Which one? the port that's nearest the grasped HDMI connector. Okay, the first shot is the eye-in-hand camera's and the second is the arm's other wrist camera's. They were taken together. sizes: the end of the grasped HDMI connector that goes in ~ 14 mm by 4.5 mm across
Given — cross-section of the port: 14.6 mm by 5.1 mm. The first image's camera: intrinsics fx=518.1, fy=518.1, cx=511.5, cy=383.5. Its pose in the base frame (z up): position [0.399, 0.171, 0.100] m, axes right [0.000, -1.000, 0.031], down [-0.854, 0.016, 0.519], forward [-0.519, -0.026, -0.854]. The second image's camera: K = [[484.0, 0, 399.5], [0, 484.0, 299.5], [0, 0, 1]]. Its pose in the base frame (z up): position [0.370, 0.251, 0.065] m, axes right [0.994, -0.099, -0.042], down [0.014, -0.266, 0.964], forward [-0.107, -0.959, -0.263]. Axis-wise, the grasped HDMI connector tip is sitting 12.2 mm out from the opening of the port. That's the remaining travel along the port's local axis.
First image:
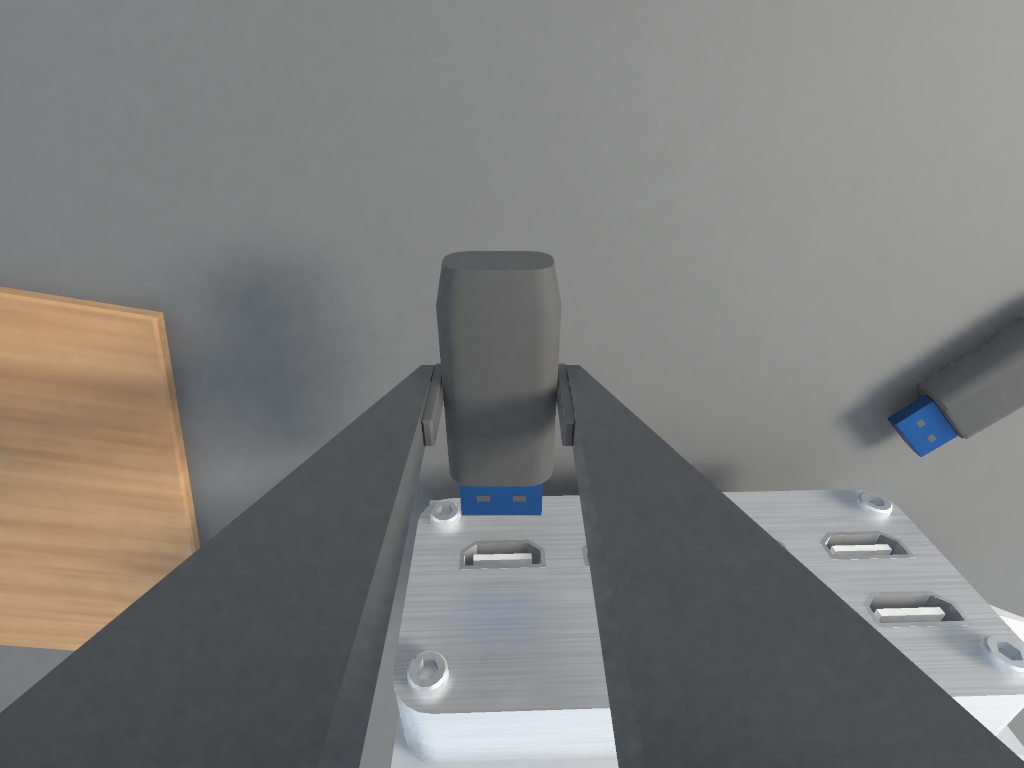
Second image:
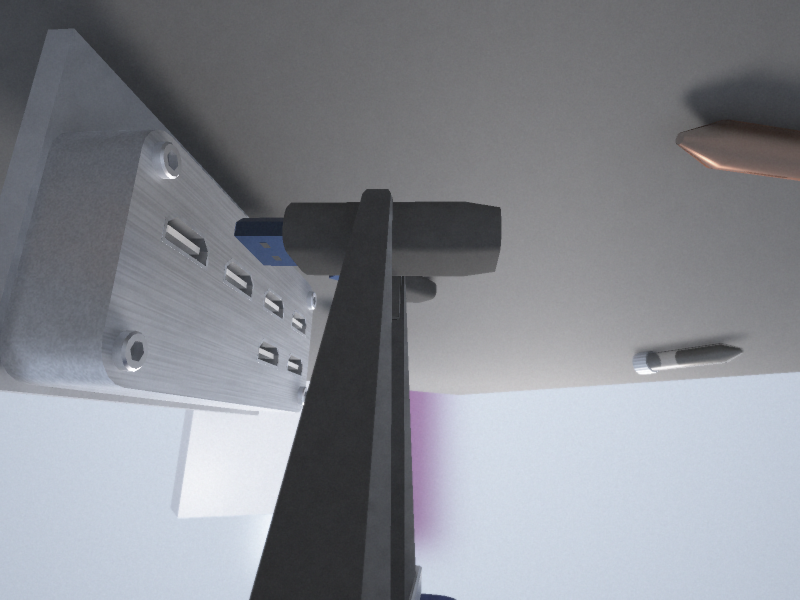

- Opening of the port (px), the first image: (502, 554)
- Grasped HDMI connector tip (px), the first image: (501, 507)
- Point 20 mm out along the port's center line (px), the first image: (501, 474)
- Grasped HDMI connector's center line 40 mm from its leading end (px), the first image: (498, 297)
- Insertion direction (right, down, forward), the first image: [0.00, 0.85, 0.52]
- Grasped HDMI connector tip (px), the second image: (250, 240)
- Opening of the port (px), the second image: (188, 240)
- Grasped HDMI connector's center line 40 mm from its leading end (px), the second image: (467, 241)
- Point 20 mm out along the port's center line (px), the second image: (291, 240)
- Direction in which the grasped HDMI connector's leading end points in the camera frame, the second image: [-0.99, -0.01, 0.11]
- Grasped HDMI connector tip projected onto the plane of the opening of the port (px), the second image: (188, 240)
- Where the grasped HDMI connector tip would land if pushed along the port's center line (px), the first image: (502, 553)
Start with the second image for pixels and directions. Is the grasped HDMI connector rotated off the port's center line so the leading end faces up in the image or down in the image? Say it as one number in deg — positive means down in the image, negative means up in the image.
0
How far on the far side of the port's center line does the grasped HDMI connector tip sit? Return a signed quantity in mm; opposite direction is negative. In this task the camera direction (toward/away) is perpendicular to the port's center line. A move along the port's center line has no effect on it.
0.0
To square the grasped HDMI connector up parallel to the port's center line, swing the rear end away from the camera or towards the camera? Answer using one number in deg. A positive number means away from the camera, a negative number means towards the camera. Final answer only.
0
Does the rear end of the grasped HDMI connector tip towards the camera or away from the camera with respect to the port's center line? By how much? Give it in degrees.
0 degrees
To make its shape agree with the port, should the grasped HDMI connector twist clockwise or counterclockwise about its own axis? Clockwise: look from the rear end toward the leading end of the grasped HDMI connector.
Counterclockwise
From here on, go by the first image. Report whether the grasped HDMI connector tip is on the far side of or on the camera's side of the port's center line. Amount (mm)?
0.0 mm
